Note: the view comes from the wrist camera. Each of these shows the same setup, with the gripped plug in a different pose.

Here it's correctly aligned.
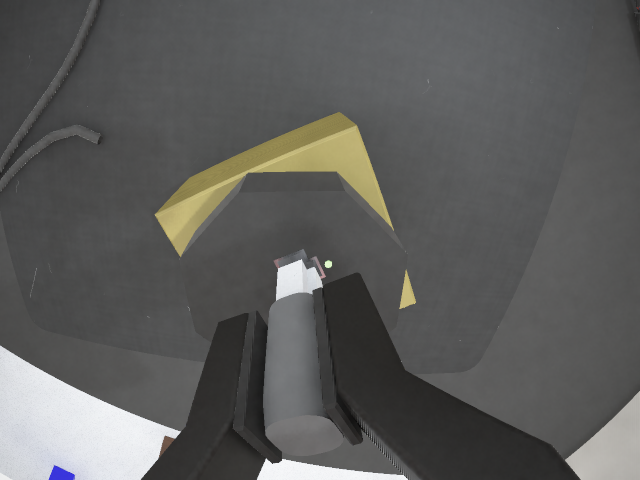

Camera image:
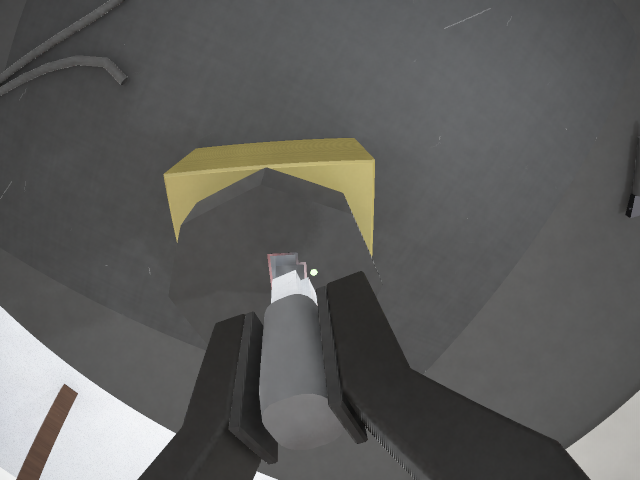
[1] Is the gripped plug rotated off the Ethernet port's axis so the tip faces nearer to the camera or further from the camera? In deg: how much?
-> 9° further
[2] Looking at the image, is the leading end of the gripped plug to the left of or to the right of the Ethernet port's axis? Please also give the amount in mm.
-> 2.5 mm right

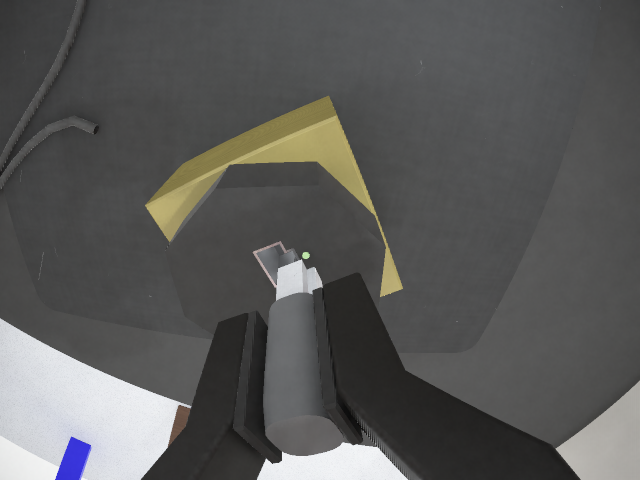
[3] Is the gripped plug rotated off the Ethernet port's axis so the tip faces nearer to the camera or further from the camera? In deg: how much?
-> 5° further
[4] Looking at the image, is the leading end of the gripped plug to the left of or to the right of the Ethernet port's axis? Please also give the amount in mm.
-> 6.0 mm right

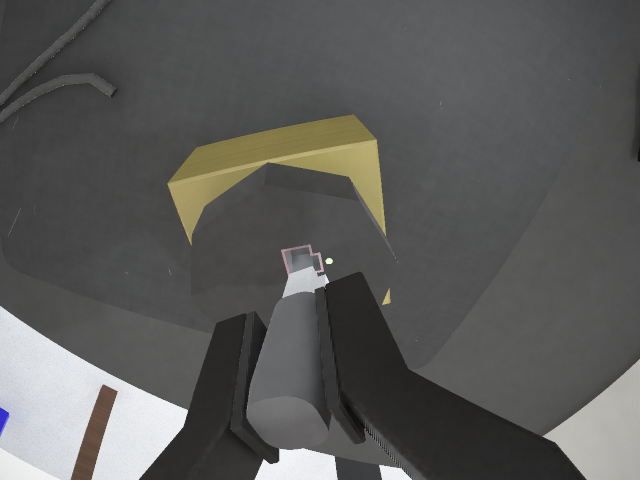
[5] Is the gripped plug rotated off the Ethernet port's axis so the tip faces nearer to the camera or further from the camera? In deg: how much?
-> 13° further
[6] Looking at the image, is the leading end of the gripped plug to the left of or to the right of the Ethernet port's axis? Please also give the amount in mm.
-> 2.1 mm right

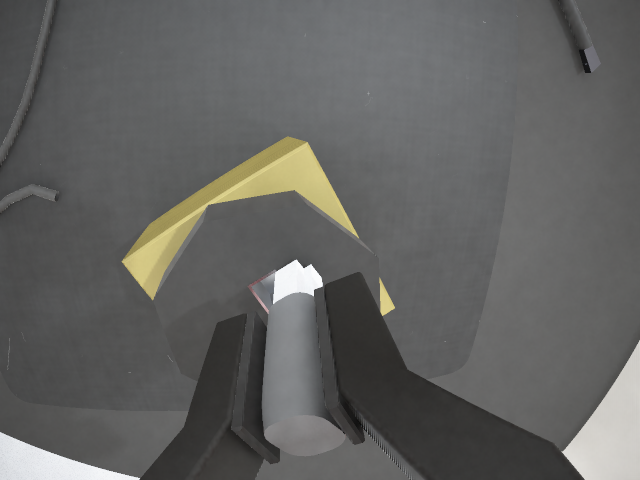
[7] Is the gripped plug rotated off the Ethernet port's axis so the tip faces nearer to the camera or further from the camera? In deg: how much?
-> 4° nearer
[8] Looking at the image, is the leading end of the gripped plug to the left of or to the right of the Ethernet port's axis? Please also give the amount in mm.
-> 7.3 mm right

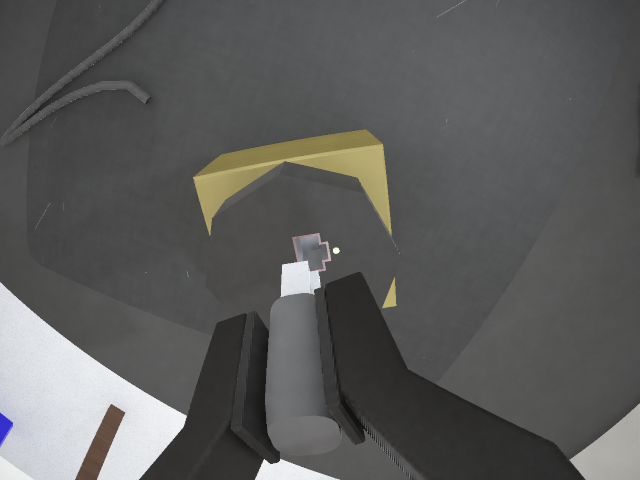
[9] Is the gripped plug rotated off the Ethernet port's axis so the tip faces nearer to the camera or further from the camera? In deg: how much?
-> 1° nearer
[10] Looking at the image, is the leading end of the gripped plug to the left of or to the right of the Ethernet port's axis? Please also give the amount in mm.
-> 2.7 mm left

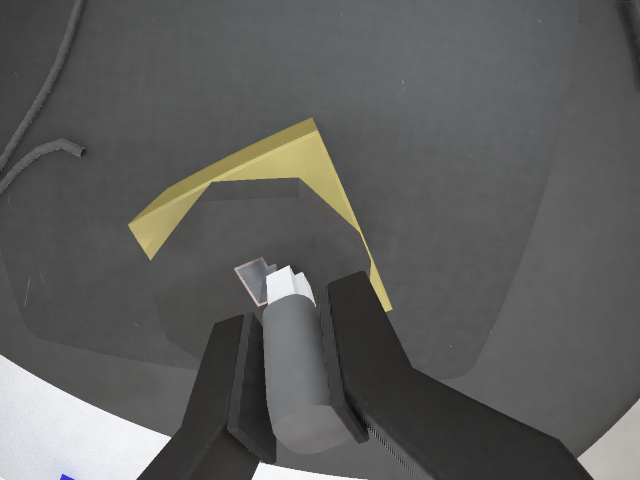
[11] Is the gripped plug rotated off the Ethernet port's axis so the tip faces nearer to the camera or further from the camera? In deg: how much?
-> 4° further
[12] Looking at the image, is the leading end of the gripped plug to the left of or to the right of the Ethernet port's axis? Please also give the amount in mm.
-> 7.5 mm right

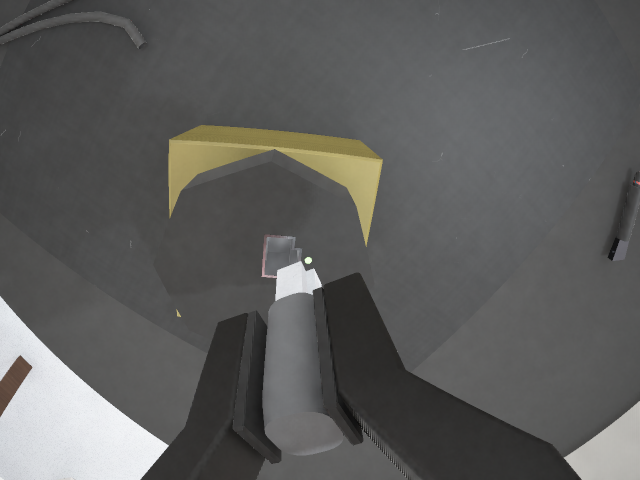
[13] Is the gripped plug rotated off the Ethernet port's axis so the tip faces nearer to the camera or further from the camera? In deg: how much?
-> 0°
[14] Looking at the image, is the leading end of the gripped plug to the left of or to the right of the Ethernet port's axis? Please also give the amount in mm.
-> 5.6 mm right
